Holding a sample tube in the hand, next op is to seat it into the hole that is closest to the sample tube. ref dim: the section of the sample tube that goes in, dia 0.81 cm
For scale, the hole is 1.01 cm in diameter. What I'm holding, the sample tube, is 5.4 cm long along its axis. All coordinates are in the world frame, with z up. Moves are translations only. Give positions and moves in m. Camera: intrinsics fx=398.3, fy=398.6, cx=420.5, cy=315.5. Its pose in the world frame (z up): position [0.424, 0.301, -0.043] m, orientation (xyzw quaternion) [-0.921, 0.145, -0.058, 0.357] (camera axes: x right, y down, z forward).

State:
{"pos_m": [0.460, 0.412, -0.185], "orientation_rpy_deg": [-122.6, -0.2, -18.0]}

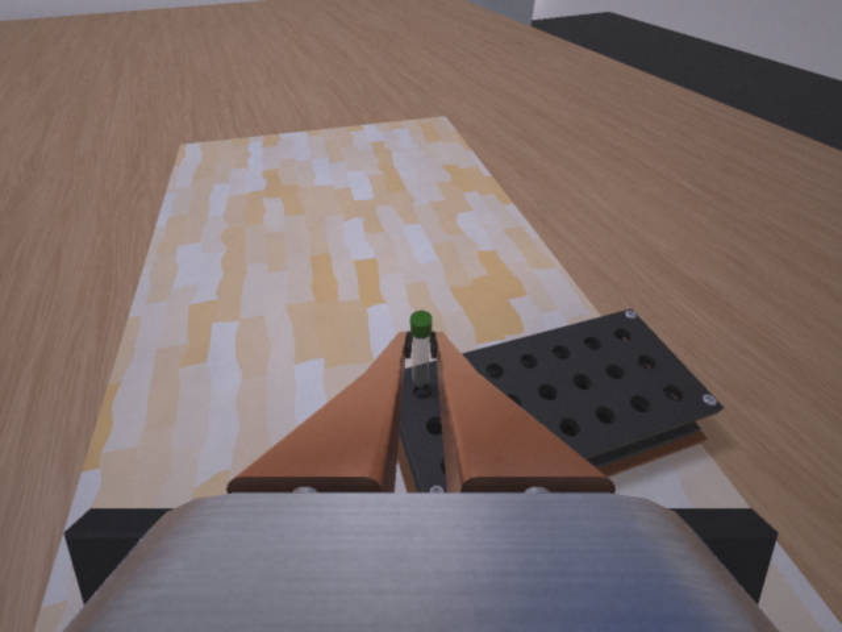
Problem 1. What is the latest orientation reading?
[-122.6, -0.2, -18.0]
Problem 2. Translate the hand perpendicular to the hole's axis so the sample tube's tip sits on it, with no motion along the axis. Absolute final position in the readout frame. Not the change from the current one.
[0.461, 0.410, -0.185]
